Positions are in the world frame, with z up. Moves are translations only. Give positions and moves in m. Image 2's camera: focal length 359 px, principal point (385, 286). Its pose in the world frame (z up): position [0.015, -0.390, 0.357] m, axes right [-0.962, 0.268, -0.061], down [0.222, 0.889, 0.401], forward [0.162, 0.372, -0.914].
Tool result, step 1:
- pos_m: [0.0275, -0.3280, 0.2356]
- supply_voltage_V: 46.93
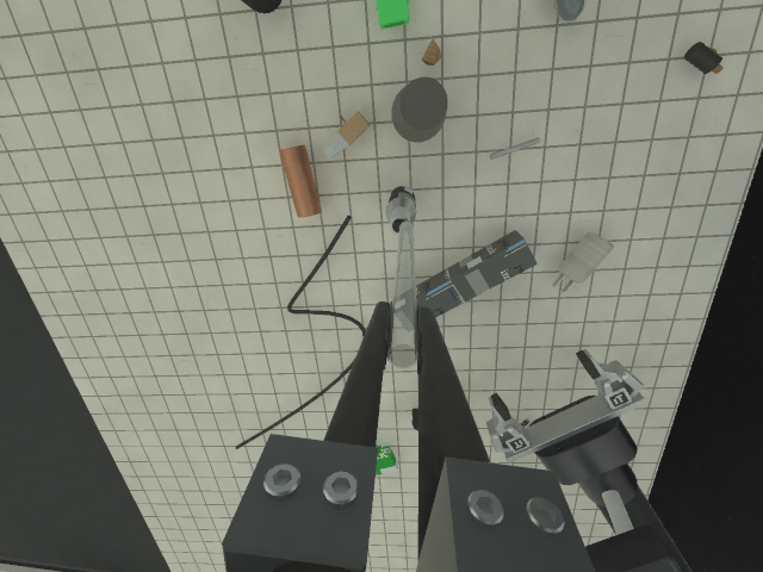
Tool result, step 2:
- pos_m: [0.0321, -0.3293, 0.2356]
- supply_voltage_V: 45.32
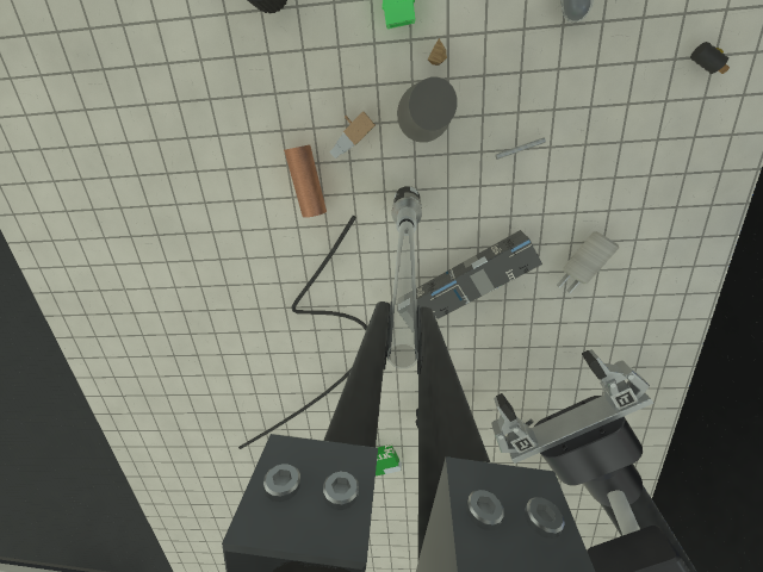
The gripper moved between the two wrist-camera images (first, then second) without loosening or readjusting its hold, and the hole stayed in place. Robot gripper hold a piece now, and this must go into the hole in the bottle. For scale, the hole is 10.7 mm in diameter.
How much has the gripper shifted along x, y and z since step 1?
[0.0046, -0.0013, 0.0000]
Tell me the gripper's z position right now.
0.2356 m
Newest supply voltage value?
45.32 V
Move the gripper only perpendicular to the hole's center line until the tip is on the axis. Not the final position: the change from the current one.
[-0.0001, -0.0001, 0.0000]
